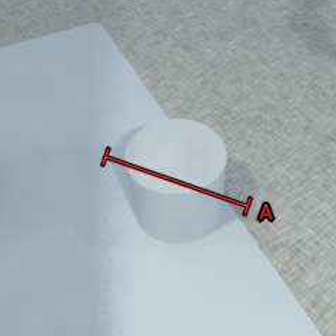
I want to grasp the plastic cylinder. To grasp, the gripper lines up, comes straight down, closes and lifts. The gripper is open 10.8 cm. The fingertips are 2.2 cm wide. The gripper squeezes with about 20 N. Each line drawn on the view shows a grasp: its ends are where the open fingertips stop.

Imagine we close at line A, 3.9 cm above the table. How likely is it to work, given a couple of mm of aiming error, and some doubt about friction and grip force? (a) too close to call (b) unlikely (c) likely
c
